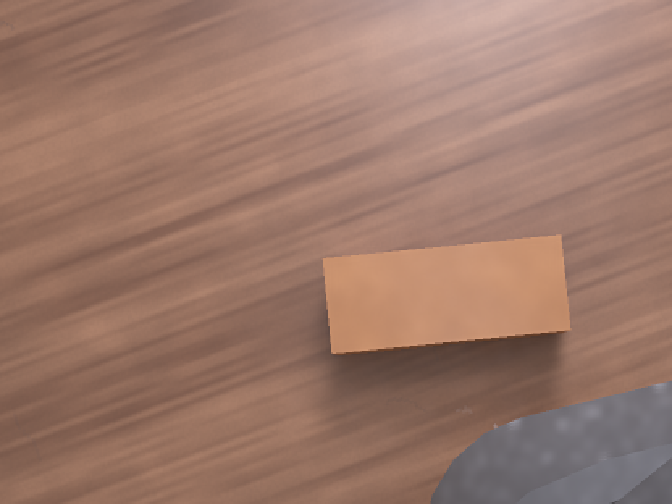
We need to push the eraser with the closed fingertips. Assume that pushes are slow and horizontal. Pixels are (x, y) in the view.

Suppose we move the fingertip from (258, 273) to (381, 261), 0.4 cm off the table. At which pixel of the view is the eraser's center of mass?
(446, 297)

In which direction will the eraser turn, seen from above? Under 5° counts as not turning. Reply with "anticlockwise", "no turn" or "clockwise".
clockwise
